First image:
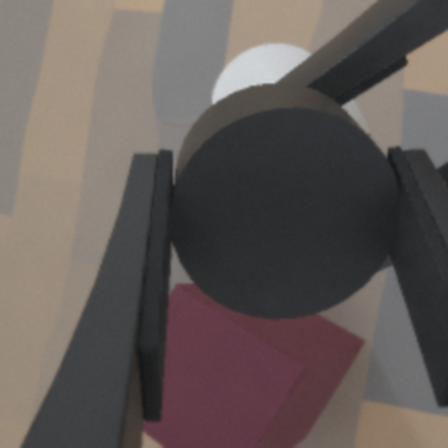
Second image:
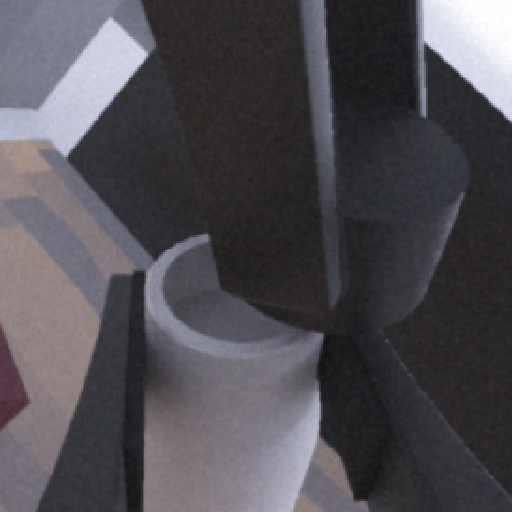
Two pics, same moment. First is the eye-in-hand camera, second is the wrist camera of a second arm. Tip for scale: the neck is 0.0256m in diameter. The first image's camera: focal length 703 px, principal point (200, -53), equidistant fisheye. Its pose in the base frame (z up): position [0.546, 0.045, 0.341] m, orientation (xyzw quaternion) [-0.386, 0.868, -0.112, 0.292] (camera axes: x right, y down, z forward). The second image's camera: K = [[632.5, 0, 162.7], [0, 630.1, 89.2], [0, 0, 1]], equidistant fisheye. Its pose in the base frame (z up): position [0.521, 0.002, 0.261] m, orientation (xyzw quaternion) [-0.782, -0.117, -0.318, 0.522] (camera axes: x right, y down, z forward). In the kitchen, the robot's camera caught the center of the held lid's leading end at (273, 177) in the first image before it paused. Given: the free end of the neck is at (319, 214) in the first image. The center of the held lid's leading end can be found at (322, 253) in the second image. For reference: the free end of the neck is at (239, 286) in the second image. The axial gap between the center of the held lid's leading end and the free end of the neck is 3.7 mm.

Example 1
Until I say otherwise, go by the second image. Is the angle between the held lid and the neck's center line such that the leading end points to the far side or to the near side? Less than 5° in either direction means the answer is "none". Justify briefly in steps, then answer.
If it were straight, the held lid would be seen about 51° from end-on
It's seen about 51° from end-on
Its rear end leans 51 - 51 = 0°
Answer: none
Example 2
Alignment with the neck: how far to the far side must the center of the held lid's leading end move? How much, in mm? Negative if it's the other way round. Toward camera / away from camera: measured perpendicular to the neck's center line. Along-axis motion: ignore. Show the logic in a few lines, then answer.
The second image: leading end at (322, 253), neck at (239, 286)
The first image: leading end at (273, 177), neck at (319, 214)
Let g be the gap along the axis, d the offset away from the second image's camera, and s the offset to the right in the second image
s ≈ 10.7 mm
In the second image it looks 5.4 mm out along the axis: 0.73 g + 0.68 d - 0.06 s = 5.4
In the first image it looks -4.4 mm across the axis (right is positive): -1.0 d + 0.04 s = -4.4
Solving: g = 3.8 mm, d = 4.8 mm
Answer: -4.8
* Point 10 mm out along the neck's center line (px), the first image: (329, 241)
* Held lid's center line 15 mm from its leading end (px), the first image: (284, 211)
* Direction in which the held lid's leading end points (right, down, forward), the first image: [0.01, 0.01, 1.00]
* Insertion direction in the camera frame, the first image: [0.00, -0.05, 1.00]
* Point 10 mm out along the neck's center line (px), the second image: (244, 229)
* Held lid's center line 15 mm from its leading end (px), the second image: (346, 163)
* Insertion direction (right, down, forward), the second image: [0.00, 0.90, 0.43]
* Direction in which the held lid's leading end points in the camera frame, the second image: [-0.06, 0.89, 0.45]
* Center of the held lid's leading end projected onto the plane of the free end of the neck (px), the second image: (318, 273)
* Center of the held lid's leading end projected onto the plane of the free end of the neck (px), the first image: (271, 169)
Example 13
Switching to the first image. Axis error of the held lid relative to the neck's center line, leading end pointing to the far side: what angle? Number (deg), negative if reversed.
+3
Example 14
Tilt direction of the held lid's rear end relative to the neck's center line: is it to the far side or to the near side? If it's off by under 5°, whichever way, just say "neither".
neither
